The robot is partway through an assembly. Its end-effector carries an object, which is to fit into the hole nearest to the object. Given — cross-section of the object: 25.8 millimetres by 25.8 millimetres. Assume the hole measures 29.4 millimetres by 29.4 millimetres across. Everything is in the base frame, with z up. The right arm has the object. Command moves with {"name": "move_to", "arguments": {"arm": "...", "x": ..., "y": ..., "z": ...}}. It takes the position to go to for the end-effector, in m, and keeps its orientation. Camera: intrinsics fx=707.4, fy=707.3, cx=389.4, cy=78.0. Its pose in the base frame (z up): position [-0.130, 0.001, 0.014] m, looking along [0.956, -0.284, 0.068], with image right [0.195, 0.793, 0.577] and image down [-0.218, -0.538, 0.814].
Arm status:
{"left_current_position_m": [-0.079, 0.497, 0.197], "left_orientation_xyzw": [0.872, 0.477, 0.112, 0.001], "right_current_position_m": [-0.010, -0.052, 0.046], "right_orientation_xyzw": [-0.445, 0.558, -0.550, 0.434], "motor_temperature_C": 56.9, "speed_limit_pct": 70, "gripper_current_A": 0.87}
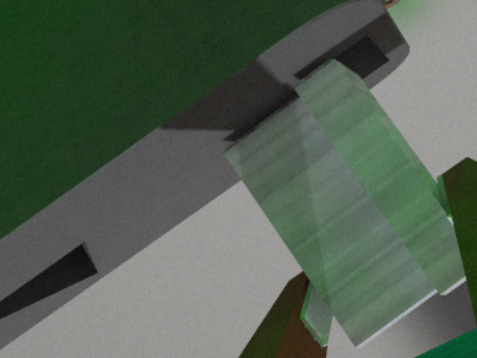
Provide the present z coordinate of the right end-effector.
0.046
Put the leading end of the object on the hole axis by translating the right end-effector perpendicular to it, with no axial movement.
{"name": "move_to", "arguments": {"arm": "right", "x": -0.001, "y": -0.050, "z": 0.048}}
